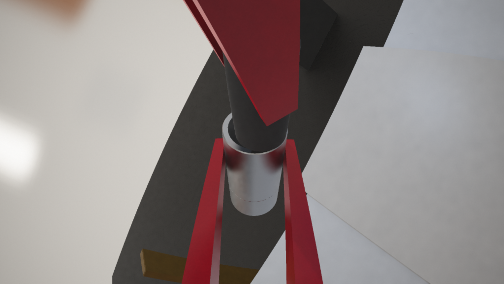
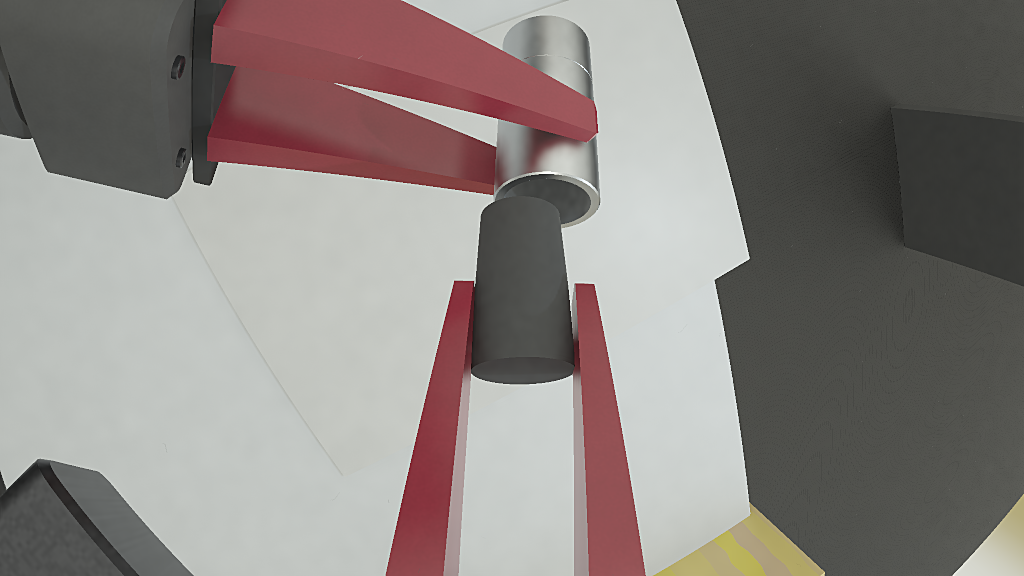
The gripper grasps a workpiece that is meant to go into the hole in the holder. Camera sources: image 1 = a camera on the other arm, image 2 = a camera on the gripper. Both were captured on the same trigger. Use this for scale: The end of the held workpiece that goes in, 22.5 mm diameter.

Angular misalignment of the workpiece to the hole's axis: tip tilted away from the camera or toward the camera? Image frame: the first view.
toward
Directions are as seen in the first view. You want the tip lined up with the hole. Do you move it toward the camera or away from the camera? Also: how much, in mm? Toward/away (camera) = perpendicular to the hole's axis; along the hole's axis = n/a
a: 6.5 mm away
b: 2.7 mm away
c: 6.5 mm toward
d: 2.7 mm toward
a
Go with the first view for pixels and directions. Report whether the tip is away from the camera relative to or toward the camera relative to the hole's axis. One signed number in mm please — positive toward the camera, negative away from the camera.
6.5
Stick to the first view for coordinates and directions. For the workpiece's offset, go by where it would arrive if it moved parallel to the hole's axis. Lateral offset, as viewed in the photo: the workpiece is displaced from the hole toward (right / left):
Right
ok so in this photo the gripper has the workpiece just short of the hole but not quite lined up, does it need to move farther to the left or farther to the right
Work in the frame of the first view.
farther to the left
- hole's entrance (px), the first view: (254, 127)
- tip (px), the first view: (260, 131)
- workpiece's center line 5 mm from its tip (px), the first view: (260, 122)
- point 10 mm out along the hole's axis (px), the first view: (255, 110)
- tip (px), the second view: (520, 217)
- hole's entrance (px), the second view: (546, 203)
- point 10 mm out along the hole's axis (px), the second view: (546, 237)
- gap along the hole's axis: 4.9 mm
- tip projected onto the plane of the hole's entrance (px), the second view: (520, 201)
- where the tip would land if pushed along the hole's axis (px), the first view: (260, 139)
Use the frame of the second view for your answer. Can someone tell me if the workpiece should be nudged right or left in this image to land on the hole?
It should be nudged right.
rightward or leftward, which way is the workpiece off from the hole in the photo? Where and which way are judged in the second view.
leftward
